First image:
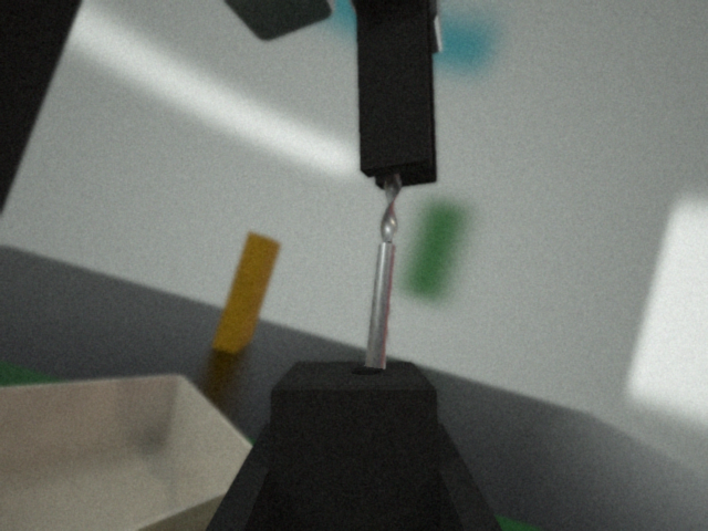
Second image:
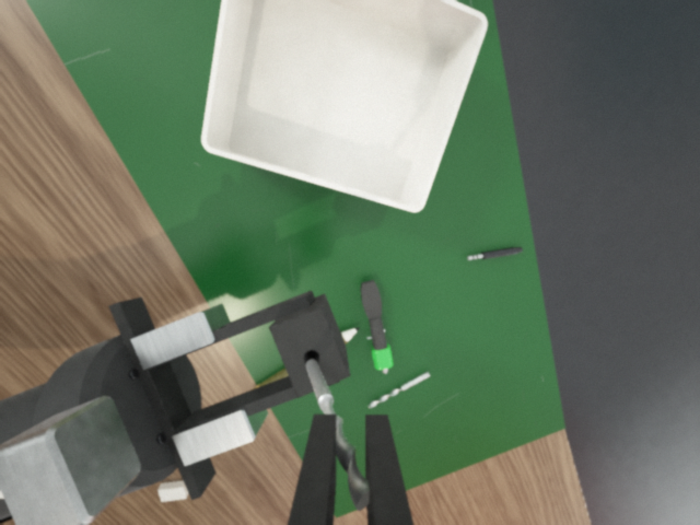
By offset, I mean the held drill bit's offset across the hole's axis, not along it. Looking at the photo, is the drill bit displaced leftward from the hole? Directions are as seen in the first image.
No
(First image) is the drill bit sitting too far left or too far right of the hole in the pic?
too far right
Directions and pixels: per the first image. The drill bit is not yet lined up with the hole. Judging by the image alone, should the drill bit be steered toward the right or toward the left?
Toward the left
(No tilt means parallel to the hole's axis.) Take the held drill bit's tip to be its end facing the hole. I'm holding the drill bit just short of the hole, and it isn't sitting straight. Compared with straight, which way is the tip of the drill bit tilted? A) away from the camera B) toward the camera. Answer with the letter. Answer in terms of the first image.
B
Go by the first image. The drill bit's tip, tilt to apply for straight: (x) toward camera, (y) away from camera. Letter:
y
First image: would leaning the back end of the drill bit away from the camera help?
no
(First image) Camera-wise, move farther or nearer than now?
Farther
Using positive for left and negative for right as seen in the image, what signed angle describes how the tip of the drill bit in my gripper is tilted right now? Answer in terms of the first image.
6.6°
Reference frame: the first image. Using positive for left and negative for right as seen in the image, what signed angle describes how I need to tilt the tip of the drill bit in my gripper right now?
-6.6°
